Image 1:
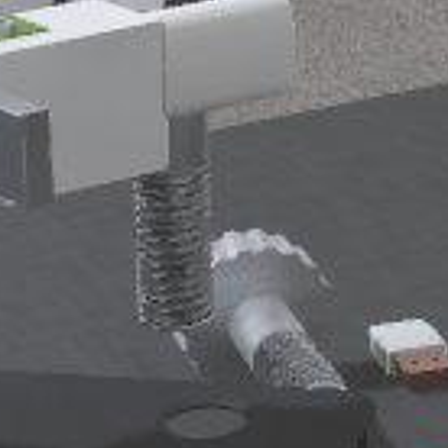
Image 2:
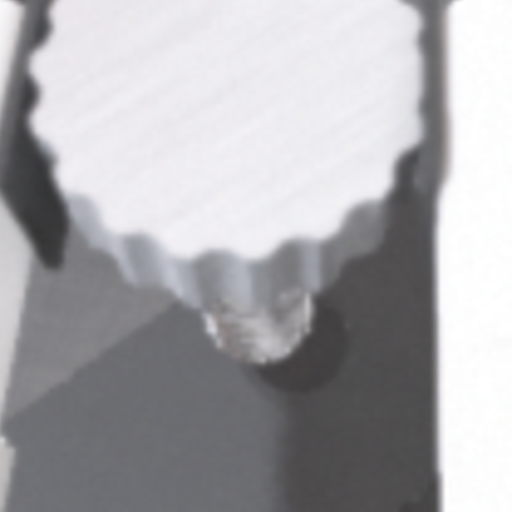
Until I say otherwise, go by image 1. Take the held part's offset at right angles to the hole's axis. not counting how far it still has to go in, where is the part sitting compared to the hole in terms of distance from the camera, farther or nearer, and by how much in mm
farther, 2.0 mm
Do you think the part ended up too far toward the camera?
No
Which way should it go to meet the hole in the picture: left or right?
Right
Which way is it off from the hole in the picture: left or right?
Left
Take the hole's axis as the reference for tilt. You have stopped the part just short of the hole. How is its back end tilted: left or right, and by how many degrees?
Right, 2.2°
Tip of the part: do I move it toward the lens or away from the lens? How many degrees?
Toward the lens, 3.9°
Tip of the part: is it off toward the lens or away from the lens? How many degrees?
Away from the lens, 3.9°
